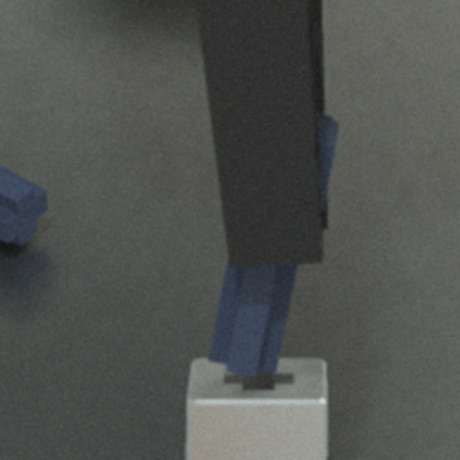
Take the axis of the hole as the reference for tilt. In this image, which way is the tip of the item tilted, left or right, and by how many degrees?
Left, 10.5 degrees

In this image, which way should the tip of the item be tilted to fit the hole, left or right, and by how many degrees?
Right, 10.5 degrees

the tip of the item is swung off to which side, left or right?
left

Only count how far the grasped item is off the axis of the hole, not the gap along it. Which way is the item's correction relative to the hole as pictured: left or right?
Right

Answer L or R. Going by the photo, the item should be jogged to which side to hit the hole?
R

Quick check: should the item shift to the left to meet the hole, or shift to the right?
It should shift to the right.

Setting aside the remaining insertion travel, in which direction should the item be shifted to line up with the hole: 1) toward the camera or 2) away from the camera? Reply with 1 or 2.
2

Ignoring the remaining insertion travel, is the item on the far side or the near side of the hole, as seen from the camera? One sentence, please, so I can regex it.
It is on the near side.

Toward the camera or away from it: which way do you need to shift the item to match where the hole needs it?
Away
